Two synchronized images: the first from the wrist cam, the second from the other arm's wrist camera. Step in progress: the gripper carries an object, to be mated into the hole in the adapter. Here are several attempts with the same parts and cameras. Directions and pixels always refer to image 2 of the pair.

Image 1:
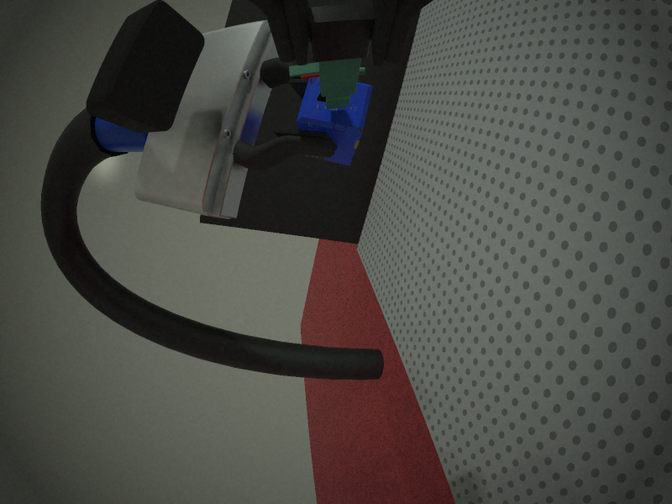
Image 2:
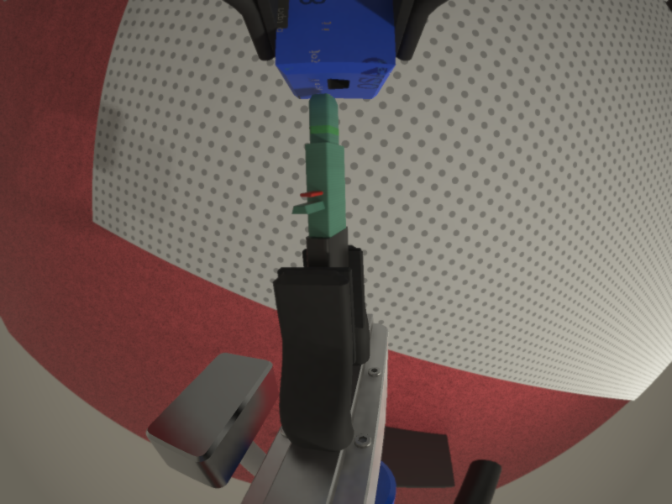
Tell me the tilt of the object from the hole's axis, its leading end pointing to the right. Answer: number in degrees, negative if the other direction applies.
-1.5
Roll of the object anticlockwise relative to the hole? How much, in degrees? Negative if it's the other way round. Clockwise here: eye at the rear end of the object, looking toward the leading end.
+20.4
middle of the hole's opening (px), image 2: (338, 84)
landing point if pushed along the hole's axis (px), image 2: (324, 88)
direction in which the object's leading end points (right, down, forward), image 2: [-0.03, -0.96, -0.27]

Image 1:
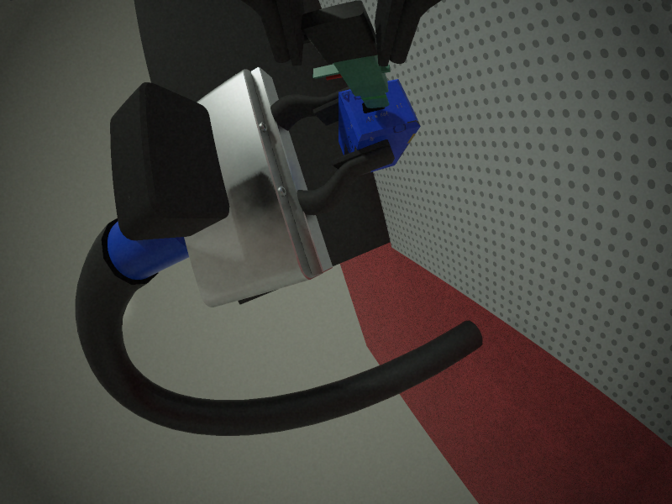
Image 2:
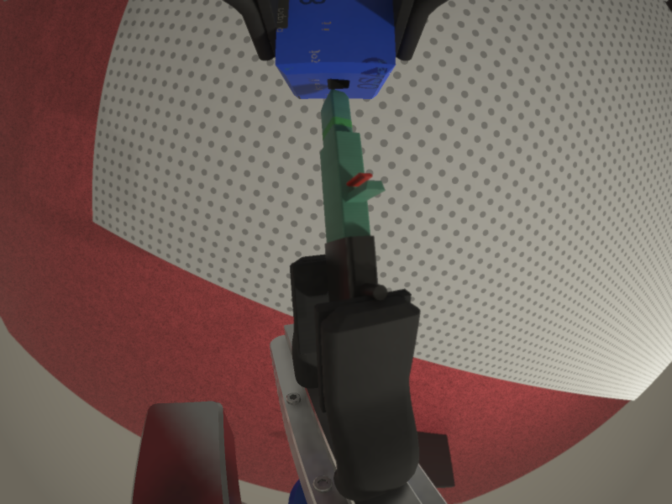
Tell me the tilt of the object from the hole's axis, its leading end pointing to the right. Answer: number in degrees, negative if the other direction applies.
-4.6
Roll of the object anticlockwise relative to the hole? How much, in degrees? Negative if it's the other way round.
-18.8
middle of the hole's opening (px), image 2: (338, 84)
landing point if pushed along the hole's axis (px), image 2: (334, 86)
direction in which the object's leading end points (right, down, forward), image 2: [-0.08, -1.00, 0.04]

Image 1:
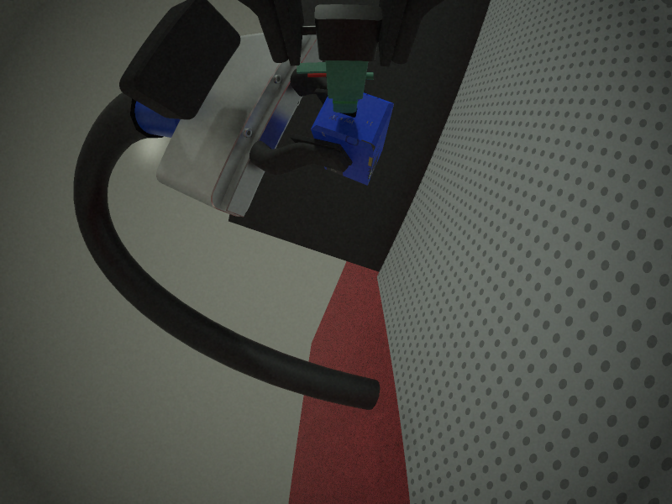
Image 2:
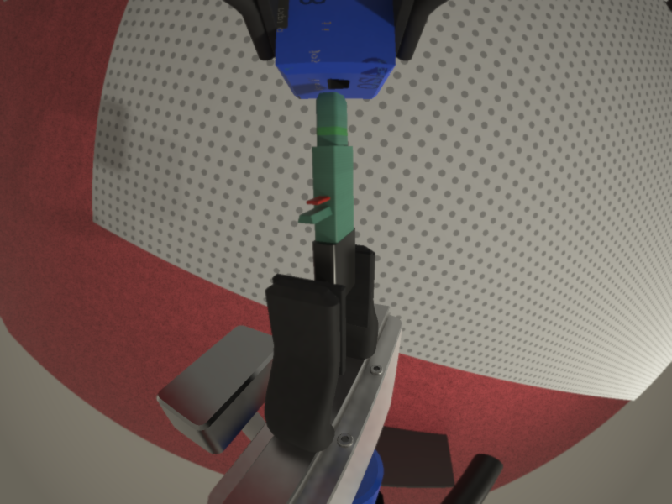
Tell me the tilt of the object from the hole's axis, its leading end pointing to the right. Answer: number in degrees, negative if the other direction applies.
-1.1
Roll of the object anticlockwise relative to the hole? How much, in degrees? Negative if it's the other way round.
+22.4
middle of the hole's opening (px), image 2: (338, 84)
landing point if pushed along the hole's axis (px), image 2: (332, 84)
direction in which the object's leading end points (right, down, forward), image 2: [-0.02, -0.94, -0.35]
